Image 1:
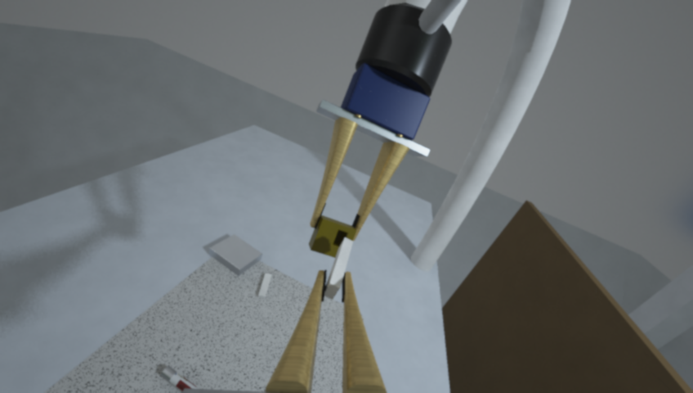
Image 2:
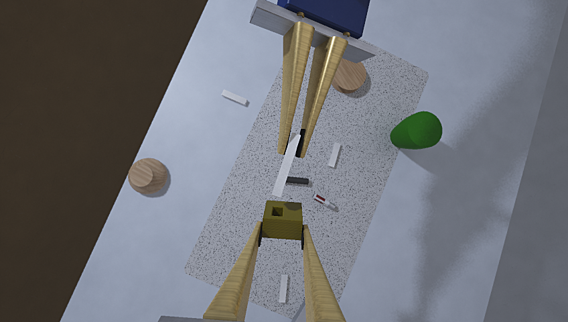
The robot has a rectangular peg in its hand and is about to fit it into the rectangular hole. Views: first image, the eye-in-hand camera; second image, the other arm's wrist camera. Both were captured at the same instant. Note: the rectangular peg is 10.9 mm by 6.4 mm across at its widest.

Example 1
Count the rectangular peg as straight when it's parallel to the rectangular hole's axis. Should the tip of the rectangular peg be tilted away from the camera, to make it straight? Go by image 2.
Yes
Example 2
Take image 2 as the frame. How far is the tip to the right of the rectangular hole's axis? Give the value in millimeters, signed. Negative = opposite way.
-1.8
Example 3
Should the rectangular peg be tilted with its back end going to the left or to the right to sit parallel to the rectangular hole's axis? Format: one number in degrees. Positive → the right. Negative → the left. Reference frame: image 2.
-15
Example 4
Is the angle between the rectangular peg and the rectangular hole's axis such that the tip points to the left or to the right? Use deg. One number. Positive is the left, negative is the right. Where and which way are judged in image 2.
15
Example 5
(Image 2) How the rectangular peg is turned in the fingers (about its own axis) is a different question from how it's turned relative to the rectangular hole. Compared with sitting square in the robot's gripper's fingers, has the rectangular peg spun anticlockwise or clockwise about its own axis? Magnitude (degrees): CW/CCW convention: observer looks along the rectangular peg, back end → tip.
21 degrees clockwise
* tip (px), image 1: x=345, y=244
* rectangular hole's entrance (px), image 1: x=340, y=239
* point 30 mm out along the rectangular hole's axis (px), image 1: x=349, y=251
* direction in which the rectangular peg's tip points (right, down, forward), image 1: [0.17, -0.42, 0.89]
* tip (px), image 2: x=276, y=196
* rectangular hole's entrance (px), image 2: x=277, y=210
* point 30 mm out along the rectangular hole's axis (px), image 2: x=280, y=172
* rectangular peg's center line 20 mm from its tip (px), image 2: x=285, y=169
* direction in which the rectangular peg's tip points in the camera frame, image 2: [-0.31, 0.95, -0.09]
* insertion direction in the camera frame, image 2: [-0.07, 0.94, 0.34]
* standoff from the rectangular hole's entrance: 11.7 mm
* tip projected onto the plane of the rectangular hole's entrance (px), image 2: x=275, y=210
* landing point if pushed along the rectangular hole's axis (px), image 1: x=342, y=240
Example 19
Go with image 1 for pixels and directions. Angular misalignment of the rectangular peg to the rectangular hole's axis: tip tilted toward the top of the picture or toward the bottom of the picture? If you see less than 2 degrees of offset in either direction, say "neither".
up
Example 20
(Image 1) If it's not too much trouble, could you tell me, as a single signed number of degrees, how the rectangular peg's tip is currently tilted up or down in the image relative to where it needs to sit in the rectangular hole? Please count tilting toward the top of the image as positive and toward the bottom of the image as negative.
+17°
